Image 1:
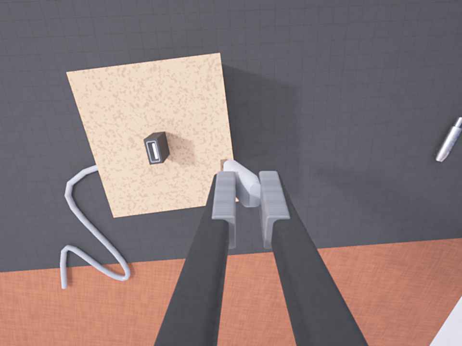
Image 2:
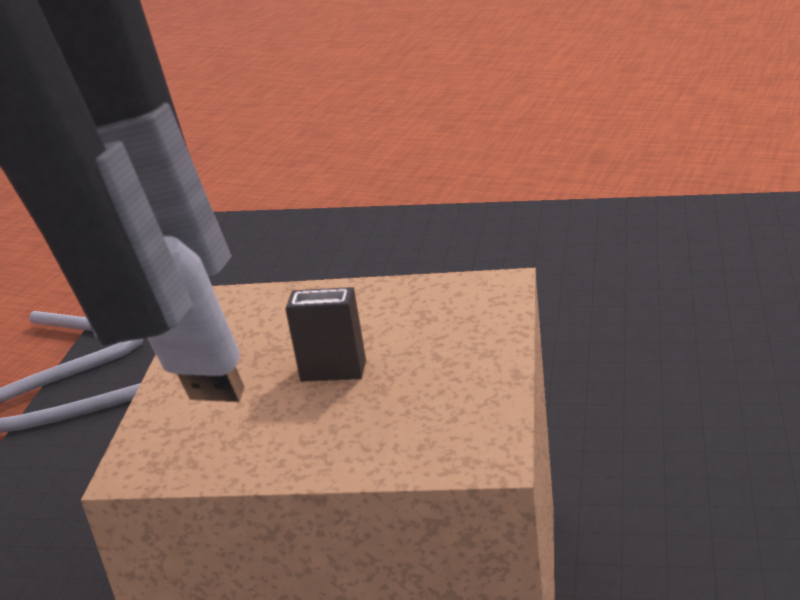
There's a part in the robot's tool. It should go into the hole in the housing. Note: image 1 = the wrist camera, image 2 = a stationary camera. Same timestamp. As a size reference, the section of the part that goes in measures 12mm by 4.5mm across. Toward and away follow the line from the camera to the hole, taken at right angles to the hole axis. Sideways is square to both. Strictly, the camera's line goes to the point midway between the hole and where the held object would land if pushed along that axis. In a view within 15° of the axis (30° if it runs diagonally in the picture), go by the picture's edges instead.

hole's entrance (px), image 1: [153, 151]
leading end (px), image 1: [223, 168]
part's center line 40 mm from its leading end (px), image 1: [249, 190]
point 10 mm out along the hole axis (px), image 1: [148, 156]
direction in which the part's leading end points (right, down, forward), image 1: [-0.35, -0.30, 0.89]
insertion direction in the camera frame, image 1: [-0.05, -0.34, 0.94]
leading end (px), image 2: [217, 393]
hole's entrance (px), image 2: [319, 296]
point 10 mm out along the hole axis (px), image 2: [313, 262]
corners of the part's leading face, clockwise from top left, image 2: [195, 384], [245, 386], [240, 403], [189, 400]
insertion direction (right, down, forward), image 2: [0.12, 0.85, 0.50]
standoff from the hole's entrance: 1 mm
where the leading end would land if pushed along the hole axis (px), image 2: [218, 396]
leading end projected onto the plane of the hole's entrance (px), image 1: [223, 167]
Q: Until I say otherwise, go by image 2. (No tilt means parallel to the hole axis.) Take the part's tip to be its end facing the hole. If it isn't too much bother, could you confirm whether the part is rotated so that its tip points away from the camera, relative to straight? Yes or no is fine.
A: Yes
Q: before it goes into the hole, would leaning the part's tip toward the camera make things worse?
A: no
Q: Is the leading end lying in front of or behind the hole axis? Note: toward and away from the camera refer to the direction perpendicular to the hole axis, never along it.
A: in front
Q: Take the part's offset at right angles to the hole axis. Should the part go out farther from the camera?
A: Yes
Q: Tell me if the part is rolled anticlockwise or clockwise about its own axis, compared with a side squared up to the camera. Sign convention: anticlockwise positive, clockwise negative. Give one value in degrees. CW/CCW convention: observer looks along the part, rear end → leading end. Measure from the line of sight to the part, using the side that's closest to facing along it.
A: -36
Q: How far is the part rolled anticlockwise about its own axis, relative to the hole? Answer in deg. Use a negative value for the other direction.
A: -6
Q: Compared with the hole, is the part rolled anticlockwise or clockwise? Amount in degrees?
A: clockwise, 6 degrees
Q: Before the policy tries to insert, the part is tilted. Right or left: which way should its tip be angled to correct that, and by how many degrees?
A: Left, 6 degrees
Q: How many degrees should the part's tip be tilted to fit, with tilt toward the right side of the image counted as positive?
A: -6°
